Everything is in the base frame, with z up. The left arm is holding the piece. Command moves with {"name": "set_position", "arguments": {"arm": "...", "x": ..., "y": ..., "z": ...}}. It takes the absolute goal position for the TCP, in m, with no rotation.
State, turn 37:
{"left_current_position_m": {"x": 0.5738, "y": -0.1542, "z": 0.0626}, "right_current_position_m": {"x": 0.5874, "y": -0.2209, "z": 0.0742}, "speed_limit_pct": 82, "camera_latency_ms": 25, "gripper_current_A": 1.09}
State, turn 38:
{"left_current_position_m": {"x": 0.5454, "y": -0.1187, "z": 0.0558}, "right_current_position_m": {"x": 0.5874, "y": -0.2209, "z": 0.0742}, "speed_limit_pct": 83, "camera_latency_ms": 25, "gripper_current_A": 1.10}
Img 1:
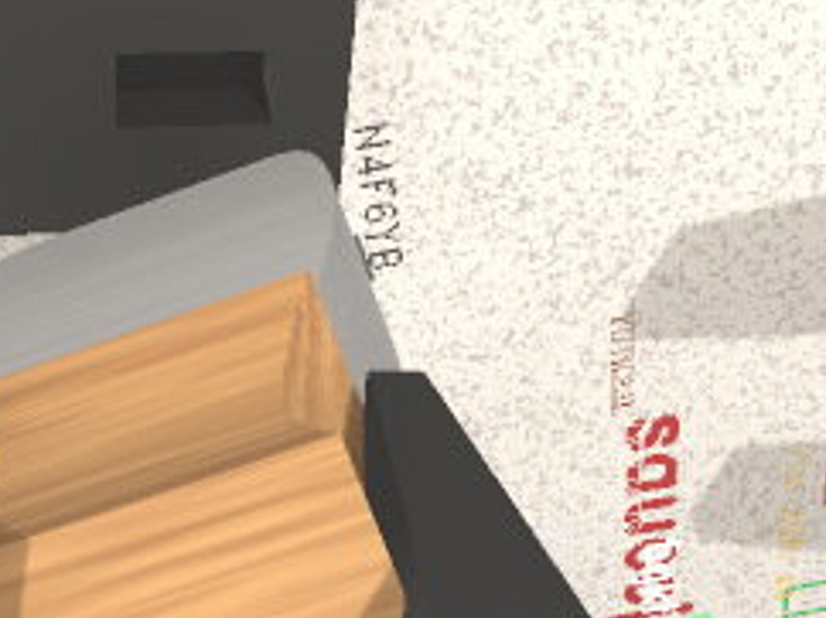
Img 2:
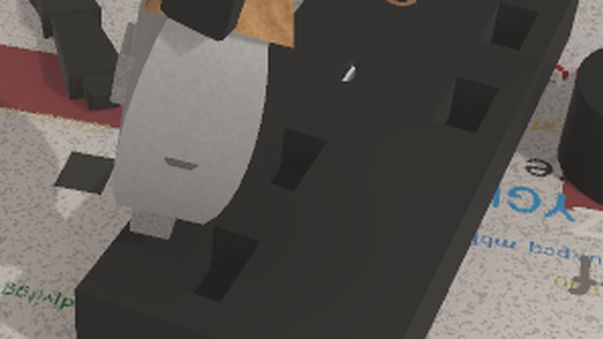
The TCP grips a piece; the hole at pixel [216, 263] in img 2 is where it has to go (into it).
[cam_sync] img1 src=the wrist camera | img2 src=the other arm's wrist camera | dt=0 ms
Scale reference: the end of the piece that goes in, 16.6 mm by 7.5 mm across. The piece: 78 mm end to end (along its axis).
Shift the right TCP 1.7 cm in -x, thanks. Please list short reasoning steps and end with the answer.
Now at {"x": 0.5874, "y": -0.2209, "z": 0.0742}
Move by {"x": -0.0170, "y": 0.0000, "z": 0.0000}
x: 0.5874 - 0.0170 = 0.5704
y: -0.2209 + 0.0000 = -0.2209
z: 0.0742 + 0.0000 = 0.0742
Final answer: {"name": "set_position", "arguments": {"arm": "right", "x": 0.5704, "y": -0.2209, "z": 0.0742}}
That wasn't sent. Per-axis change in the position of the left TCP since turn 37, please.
{"x": -0.0284, "y": 0.0355, "z": -0.0068}
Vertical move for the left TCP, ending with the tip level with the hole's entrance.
{"name": "set_position", "arguments": {"arm": "left", "x": 0.5454, "y": -0.1187, "z": 0.0498}}
